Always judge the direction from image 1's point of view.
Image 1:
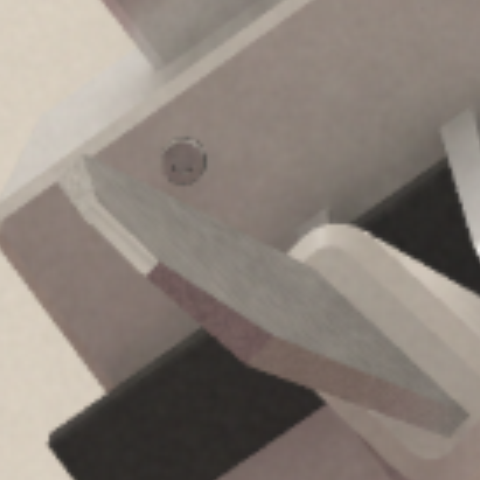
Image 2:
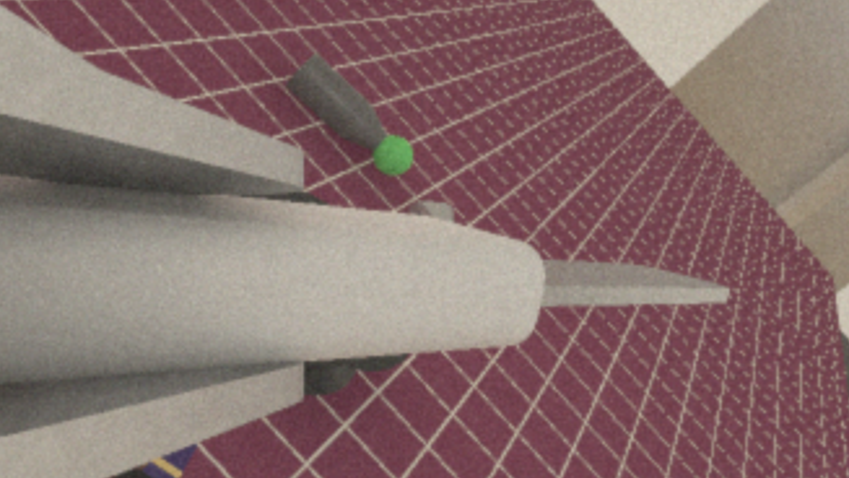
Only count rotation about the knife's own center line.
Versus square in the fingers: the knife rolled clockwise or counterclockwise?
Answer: Counterclockwise
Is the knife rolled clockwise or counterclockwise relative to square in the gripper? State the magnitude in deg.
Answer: Counterclockwise, 13 degrees
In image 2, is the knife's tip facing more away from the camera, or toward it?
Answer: Away
